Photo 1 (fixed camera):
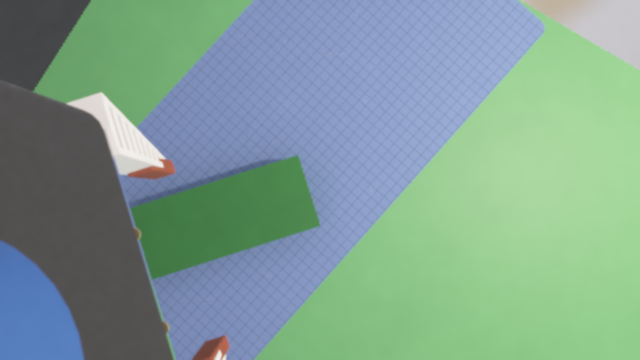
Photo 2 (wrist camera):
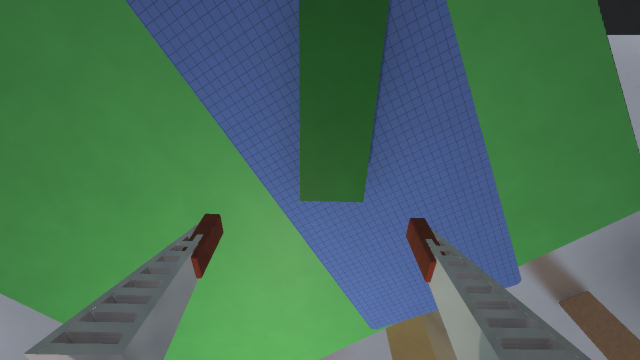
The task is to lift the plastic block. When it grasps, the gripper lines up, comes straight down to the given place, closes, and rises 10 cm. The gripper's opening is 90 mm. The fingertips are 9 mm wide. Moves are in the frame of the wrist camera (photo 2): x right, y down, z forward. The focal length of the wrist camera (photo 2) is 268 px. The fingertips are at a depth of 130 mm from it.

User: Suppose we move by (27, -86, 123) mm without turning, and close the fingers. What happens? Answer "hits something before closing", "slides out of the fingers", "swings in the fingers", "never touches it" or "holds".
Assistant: holds

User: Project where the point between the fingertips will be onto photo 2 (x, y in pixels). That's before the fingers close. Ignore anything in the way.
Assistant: (346, 112)

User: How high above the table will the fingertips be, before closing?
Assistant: 10 mm

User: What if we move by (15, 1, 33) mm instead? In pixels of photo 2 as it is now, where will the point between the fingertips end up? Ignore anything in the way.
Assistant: (340, 217)

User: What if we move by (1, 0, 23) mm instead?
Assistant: (318, 218)

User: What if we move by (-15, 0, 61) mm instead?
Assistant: (295, 210)

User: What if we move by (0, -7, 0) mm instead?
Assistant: (315, 211)

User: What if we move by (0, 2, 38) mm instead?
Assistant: (316, 217)

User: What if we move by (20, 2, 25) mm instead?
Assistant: (351, 221)

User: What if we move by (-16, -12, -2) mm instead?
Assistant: (282, 201)

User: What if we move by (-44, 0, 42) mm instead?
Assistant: (248, 214)
